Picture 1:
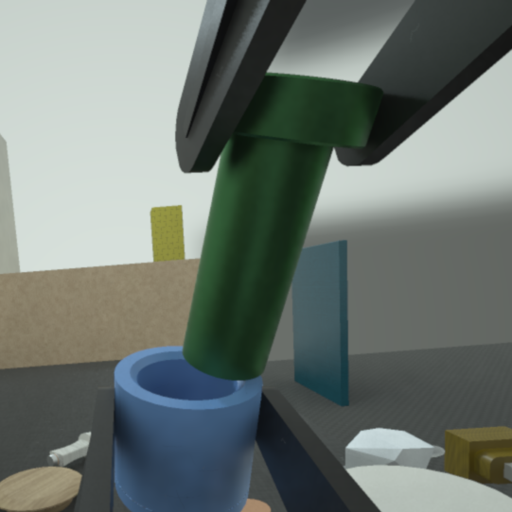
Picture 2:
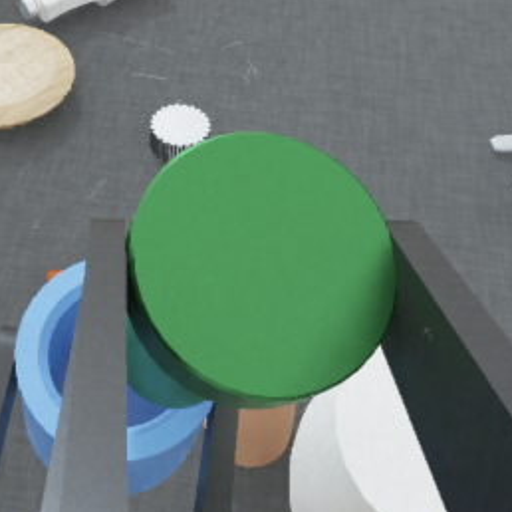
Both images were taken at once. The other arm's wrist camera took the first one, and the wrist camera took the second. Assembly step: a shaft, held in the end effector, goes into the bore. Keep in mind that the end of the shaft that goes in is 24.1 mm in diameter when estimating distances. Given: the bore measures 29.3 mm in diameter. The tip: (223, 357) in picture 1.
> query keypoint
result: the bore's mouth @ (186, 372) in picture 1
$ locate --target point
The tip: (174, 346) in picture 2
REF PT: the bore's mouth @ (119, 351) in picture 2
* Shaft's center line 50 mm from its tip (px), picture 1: (268, 177)
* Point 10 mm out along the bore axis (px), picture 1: (188, 340)
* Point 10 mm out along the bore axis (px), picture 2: (121, 335)
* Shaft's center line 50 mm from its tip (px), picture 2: (232, 290)
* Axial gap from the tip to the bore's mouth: 4 mm
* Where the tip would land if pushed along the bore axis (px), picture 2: (172, 352)
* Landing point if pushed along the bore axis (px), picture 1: (221, 369)
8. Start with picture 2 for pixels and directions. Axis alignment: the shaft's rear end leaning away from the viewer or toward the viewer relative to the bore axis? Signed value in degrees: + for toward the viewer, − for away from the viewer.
7.6
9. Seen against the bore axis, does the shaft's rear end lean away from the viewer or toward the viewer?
Toward
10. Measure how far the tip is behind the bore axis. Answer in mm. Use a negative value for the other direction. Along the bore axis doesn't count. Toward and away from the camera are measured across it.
2
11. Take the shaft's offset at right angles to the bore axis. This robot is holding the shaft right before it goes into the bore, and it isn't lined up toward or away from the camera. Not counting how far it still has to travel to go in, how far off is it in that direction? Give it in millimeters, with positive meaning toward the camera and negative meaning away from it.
-2 mm
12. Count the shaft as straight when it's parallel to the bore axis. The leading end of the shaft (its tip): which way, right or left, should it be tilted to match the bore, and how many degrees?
Right, 6.2°
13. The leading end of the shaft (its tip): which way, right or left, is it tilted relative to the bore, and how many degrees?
Left, 6.2°
